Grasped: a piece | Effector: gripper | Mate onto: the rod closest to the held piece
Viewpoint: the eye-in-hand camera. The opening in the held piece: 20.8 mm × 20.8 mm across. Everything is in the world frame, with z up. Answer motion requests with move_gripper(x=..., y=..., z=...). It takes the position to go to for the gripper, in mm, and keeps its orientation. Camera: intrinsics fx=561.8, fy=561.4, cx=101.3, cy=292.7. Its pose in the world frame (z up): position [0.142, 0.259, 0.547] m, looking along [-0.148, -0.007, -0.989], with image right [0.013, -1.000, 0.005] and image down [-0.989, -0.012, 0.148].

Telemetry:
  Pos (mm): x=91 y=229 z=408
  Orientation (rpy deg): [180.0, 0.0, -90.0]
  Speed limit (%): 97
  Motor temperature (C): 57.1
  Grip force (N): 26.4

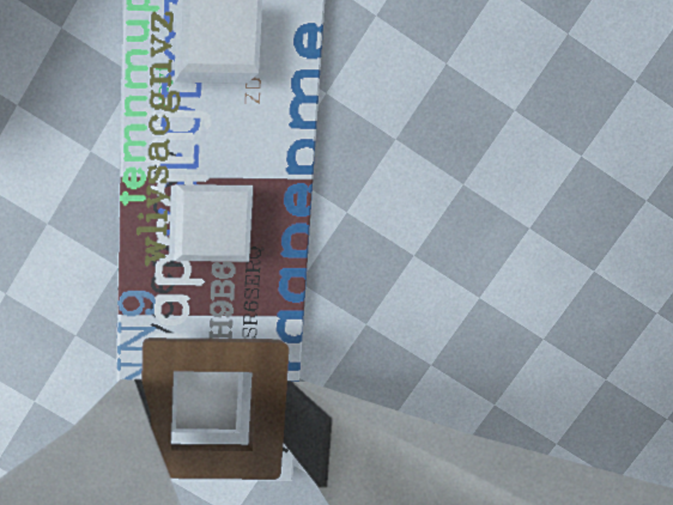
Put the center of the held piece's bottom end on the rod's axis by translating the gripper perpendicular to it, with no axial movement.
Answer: move_gripper(x=91, y=229, z=408)
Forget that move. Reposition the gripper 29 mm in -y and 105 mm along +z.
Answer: move_gripper(x=91, y=200, z=513)
